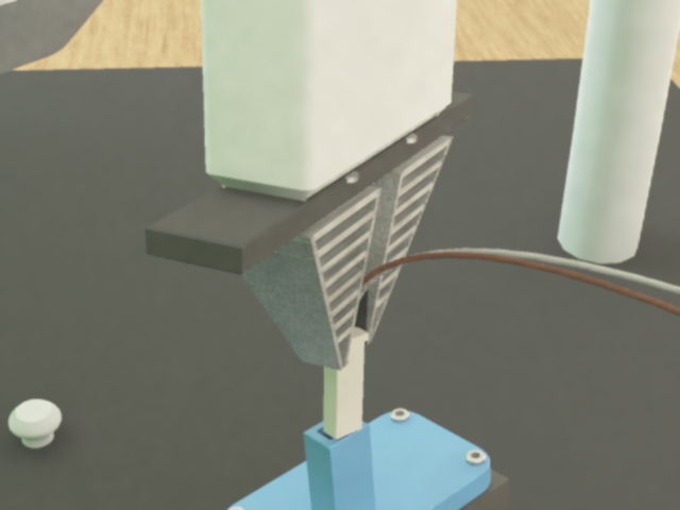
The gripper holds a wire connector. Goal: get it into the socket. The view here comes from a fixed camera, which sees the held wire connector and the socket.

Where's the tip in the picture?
(342, 430)
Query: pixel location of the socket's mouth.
(336, 427)
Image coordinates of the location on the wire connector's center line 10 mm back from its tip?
(343, 396)
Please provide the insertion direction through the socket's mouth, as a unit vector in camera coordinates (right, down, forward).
[0.07, 0.89, 0.45]
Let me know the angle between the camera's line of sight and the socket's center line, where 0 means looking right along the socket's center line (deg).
54
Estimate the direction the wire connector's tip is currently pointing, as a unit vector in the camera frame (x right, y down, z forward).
[-0.02, 0.92, 0.38]
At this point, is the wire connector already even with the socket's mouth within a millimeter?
yes
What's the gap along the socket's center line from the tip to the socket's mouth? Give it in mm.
0.7 mm
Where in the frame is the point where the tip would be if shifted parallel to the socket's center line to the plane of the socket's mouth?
(342, 432)
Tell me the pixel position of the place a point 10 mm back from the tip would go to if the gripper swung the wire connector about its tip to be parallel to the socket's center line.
(339, 398)
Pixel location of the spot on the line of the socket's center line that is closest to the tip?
(336, 425)
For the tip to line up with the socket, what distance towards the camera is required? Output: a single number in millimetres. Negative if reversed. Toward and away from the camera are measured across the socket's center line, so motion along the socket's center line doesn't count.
-2.1
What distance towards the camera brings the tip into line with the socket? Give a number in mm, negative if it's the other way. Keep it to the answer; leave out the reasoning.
-2.1
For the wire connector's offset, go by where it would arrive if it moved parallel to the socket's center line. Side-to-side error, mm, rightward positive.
1.5 mm
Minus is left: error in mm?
1.5 mm
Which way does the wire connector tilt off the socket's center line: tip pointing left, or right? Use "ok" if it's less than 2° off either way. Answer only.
left
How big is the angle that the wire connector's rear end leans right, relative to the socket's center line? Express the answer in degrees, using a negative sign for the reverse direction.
5
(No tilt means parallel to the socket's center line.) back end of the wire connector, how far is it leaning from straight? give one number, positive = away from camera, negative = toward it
+4°
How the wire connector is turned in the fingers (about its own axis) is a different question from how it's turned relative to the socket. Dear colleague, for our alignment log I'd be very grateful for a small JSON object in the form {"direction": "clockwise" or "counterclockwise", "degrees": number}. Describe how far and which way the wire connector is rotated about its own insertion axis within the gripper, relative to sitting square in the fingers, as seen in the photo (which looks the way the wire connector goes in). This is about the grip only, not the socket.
{"direction": "clockwise", "degrees": 24}
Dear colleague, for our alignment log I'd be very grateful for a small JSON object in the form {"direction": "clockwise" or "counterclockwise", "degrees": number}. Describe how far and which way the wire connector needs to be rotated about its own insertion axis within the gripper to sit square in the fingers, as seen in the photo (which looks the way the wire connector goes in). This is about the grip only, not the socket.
{"direction": "counterclockwise", "degrees": 24}
